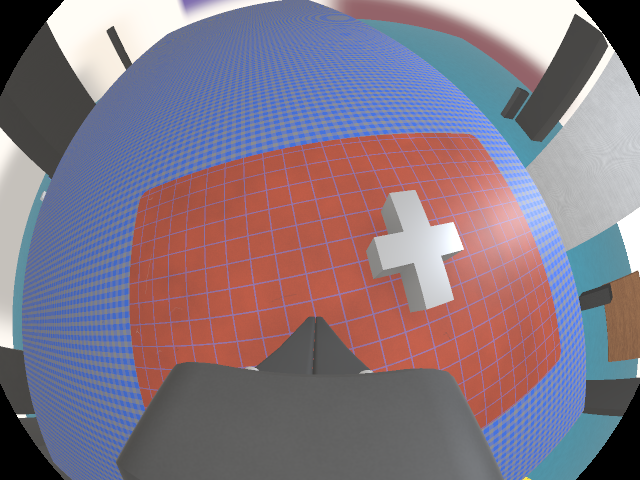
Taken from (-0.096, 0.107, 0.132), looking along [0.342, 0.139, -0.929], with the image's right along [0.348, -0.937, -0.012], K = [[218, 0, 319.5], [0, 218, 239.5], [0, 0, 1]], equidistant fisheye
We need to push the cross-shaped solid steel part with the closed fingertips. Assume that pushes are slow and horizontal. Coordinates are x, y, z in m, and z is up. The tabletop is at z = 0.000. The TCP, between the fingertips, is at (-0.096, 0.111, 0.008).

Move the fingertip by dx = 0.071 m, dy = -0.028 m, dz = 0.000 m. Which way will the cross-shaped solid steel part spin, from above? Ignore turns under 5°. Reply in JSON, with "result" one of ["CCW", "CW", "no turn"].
{"result": "CW"}

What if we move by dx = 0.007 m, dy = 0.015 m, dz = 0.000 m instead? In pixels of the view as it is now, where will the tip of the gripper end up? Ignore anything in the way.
(295, 299)

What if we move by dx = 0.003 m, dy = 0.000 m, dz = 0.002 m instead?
(316, 315)
